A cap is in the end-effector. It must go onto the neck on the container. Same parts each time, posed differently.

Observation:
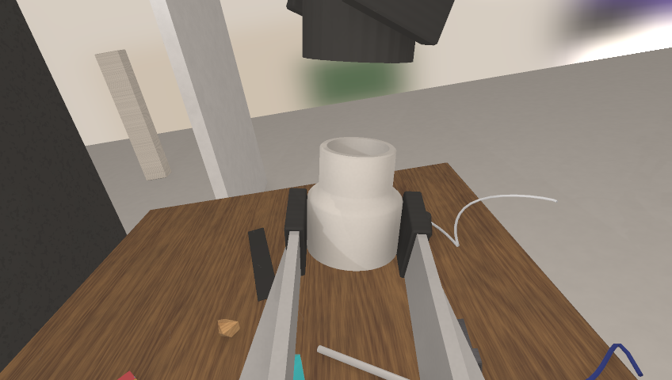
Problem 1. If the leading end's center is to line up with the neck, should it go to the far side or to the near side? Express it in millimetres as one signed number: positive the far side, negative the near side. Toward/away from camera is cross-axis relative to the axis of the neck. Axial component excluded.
9.5
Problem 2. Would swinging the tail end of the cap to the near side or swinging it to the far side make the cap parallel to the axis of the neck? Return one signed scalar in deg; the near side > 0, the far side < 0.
0
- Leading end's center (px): (357, 59)
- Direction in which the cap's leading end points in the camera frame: [-0.04, 0.92, 0.38]

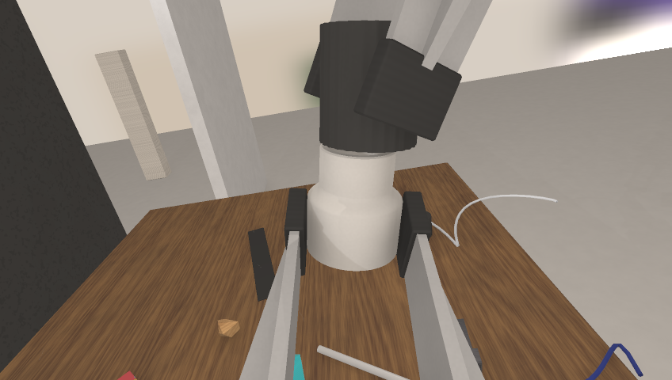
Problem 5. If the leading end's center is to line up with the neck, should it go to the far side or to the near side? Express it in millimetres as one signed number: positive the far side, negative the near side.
4.1
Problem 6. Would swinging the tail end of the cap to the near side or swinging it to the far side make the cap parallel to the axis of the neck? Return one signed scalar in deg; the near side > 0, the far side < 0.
3
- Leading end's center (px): (367, 141)
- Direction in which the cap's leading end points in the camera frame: [-0.02, 0.94, 0.33]
